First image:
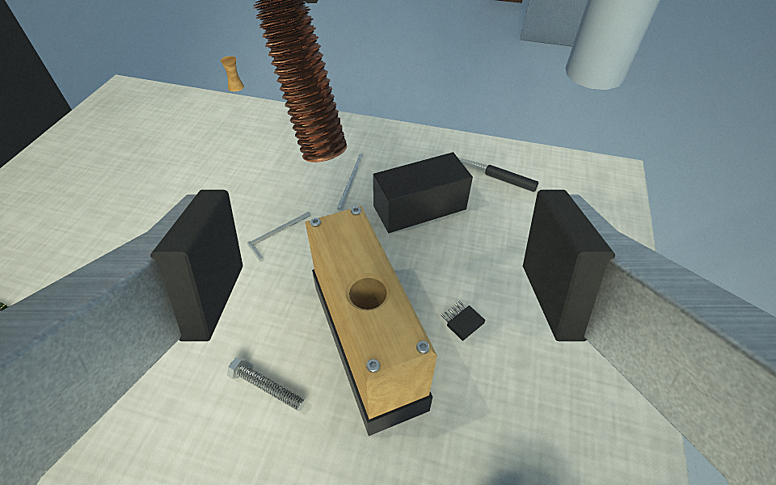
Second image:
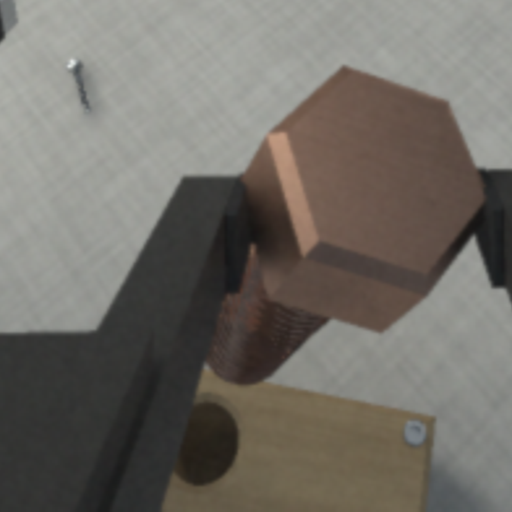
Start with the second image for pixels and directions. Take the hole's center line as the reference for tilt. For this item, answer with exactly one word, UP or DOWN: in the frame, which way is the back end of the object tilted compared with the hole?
UP
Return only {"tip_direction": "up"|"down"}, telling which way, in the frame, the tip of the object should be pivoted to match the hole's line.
{"tip_direction": "up"}
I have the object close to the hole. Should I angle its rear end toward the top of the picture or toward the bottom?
Bottom
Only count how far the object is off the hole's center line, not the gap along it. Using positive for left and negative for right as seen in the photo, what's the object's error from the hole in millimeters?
-20 mm
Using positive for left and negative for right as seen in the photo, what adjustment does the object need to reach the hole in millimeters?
+20 mm
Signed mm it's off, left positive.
-20 mm
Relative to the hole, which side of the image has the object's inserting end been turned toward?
Left
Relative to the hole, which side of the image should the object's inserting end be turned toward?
Right
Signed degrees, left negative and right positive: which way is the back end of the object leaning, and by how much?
+19.7°
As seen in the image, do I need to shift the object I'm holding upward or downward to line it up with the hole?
downward
